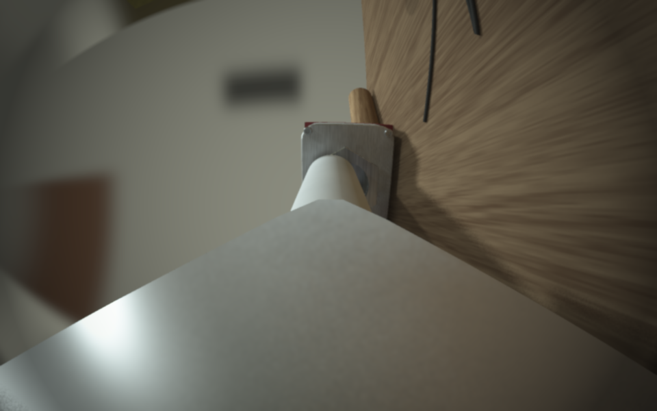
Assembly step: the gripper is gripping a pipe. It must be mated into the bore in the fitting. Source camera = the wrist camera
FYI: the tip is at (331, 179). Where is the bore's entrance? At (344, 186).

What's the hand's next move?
Move the pipe 9.7 mm to the right and 7.7 mm further from the camera. Then slide it straight in.
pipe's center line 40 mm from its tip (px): (331, 195)
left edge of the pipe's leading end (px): (306, 182)
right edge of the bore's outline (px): (368, 183)
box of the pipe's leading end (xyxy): [306, 155, 355, 202]
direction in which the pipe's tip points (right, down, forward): [0.01, -0.35, 0.94]

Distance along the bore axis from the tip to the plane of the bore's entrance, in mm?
Can't tell exactly from this far: probably 0 to 6 mm. A closer look would help.
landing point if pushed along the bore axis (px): (331, 178)
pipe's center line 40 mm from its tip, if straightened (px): (331, 196)
